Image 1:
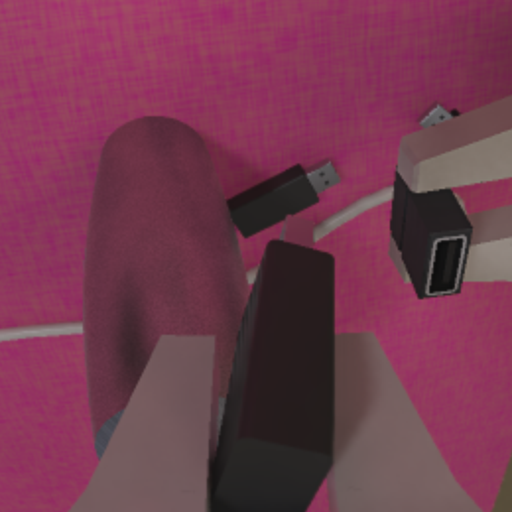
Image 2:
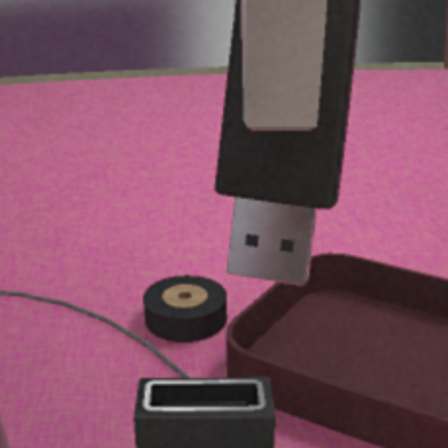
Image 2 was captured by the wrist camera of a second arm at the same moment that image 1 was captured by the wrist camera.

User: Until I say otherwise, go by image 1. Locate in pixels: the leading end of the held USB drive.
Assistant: [290, 247]
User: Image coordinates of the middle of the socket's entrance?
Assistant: [445, 266]
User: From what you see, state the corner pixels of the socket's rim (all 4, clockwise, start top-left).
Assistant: [437, 241], [464, 237], [454, 289], [428, 293]
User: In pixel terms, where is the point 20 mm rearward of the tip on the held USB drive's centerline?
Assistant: [282, 326]
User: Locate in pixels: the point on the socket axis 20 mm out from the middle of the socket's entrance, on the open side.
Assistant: [483, 346]
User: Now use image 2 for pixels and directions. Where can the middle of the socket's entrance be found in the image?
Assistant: [204, 395]
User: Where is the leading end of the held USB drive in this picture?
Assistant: [267, 277]
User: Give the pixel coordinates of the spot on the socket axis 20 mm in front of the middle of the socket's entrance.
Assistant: [202, 234]
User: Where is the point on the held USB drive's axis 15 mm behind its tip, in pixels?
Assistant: [279, 179]
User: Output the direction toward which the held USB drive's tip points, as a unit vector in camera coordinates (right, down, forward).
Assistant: [-0.11, 0.99, 0.07]
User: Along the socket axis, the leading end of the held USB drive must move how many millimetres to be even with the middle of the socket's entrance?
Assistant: 2.2 mm
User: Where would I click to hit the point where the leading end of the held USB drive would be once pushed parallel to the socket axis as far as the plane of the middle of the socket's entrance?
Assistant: [266, 290]
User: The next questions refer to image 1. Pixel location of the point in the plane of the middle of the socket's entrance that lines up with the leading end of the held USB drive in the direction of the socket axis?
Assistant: [288, 239]
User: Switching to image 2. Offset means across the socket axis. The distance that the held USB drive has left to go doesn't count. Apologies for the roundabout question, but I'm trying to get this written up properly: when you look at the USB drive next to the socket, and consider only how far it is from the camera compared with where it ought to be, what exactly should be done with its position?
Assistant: Move it closer to the camera
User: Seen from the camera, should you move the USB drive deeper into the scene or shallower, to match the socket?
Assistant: Shallower
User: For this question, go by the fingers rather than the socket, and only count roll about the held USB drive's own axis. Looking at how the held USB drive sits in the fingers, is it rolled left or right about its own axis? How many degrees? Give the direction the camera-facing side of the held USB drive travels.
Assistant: 16.0° left
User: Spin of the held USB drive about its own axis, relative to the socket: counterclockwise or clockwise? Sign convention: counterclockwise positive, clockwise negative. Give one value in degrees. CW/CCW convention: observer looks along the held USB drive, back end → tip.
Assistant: -16.0
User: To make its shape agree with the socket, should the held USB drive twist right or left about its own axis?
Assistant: Right
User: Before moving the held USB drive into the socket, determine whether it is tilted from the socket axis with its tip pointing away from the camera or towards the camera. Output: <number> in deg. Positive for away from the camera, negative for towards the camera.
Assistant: -10.8
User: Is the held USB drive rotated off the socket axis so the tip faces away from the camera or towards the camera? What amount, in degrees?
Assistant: 10.8° towards
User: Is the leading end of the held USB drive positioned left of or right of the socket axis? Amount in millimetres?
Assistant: 8.0 mm right
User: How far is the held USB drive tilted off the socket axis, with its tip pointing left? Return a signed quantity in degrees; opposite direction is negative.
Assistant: 5.9
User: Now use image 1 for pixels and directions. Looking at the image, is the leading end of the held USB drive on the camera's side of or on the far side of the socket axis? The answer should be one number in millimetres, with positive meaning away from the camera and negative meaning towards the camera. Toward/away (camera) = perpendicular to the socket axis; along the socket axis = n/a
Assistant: -18.1
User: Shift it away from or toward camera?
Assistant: Away
